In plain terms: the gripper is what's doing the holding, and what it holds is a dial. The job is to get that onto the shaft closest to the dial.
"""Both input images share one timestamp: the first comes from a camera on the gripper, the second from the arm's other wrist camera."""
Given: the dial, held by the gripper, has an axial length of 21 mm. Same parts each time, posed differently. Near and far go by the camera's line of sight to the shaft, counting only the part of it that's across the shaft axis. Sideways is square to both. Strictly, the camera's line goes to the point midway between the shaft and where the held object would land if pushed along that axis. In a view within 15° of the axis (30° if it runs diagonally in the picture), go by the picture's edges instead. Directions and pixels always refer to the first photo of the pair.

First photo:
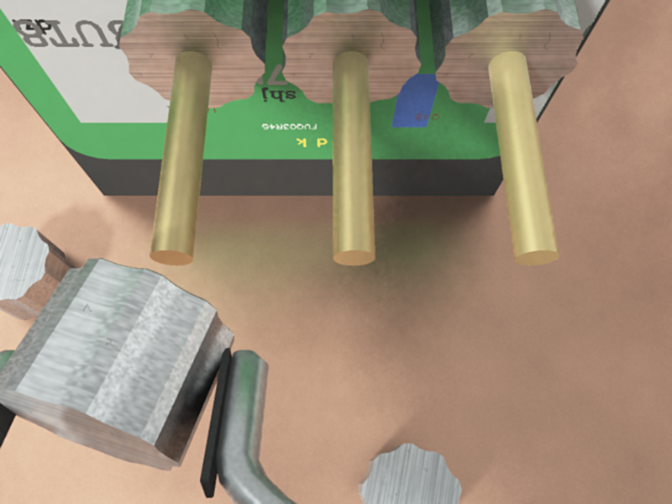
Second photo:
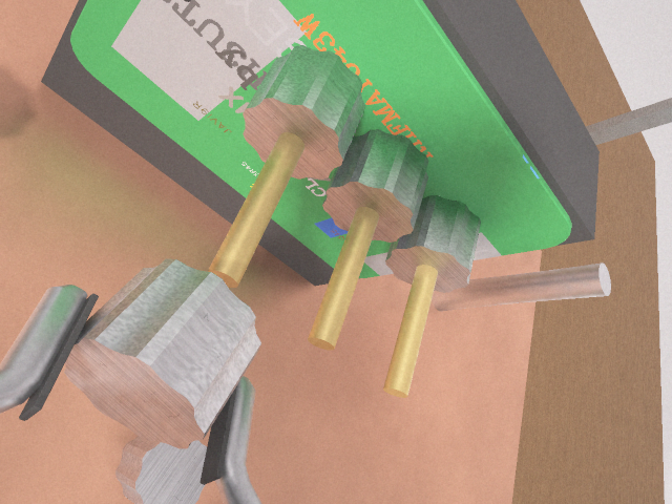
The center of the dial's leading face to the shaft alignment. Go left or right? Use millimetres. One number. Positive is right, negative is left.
2.0
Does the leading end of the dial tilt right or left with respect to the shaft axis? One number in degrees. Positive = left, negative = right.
-19.3
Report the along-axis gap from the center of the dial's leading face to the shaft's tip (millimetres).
9.8 mm

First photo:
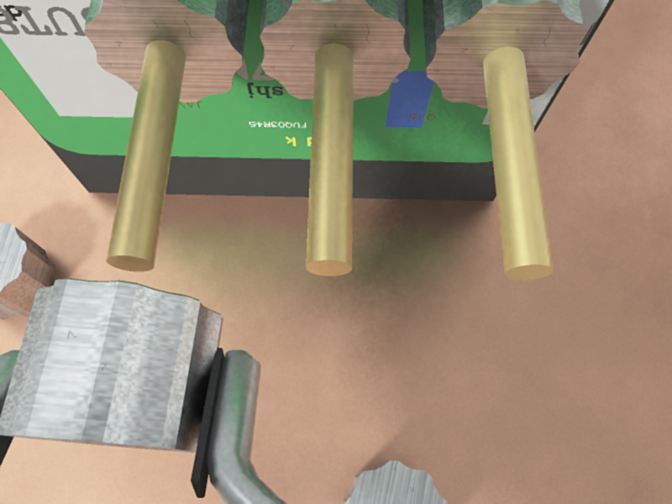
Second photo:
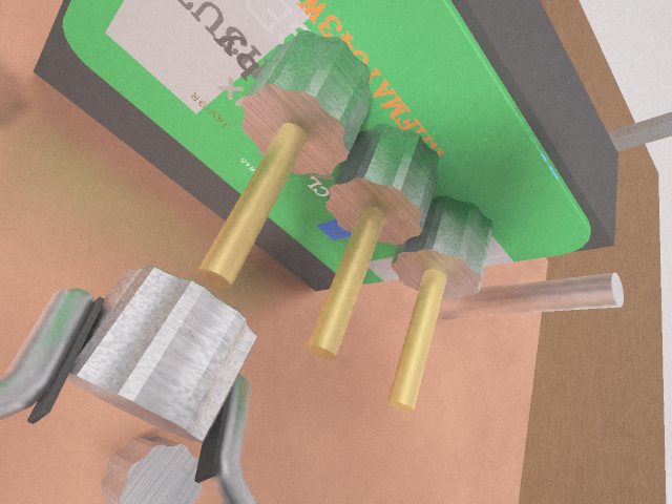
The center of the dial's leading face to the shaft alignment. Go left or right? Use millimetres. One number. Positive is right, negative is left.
-1.8
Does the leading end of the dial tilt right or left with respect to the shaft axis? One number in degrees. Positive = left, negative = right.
-2.8
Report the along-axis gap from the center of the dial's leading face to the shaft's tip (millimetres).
6.2 mm

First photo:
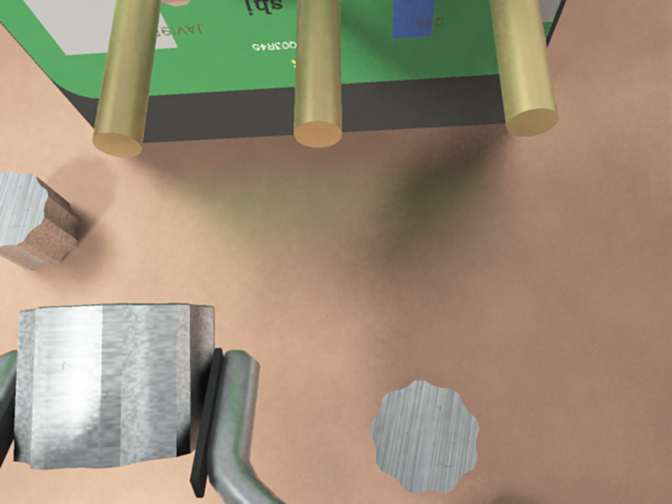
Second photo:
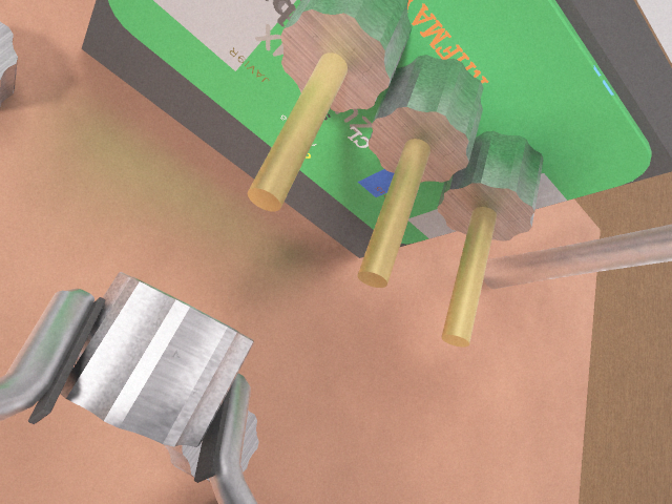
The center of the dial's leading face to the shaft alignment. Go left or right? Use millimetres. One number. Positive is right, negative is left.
-4.2
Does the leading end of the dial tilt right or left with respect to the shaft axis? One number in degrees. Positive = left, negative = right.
6.7
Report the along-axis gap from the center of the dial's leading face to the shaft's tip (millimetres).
24.3 mm

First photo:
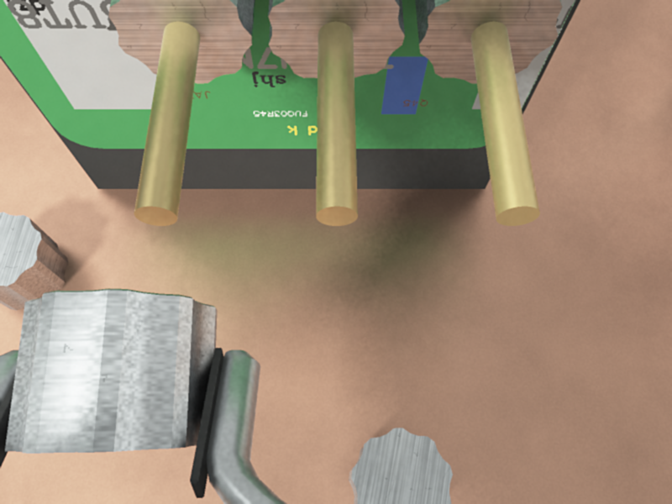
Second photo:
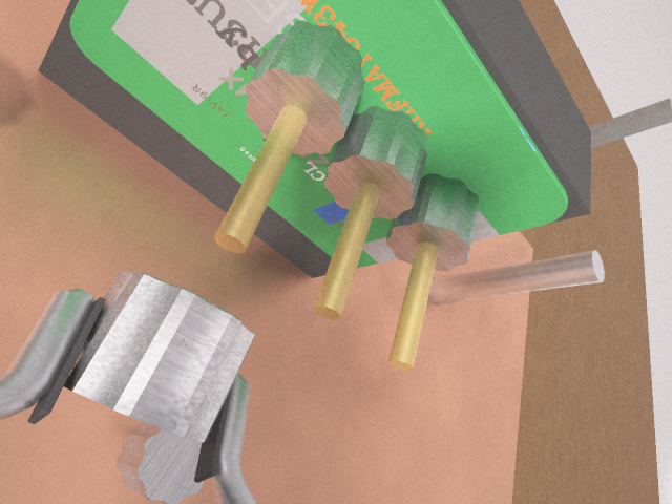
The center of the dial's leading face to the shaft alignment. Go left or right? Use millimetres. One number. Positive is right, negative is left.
2.5
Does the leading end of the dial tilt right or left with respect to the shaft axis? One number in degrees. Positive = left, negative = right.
3.9
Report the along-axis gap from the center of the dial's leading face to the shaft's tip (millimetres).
17.5 mm

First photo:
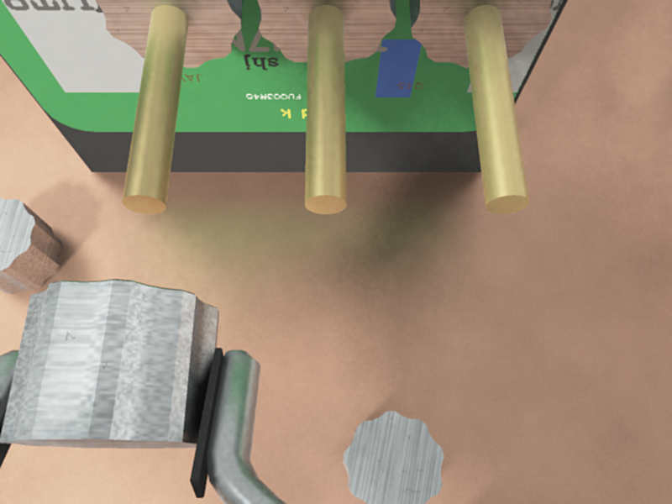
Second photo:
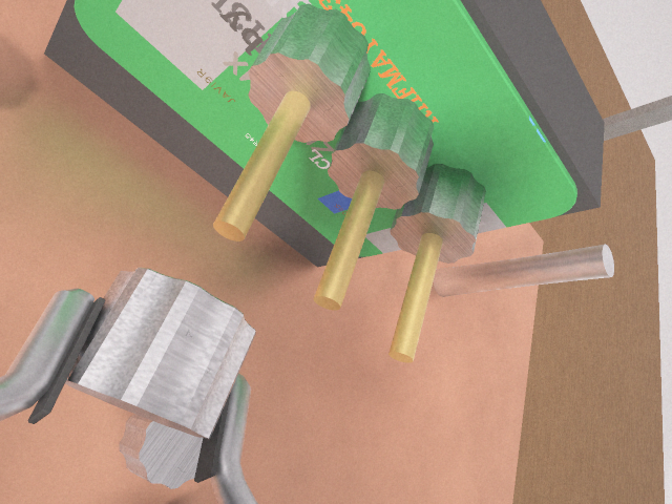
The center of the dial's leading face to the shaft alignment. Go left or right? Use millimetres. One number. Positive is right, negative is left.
0.0
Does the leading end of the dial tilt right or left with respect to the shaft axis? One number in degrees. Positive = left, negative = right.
0.0
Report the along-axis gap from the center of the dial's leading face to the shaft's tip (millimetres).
18.9 mm
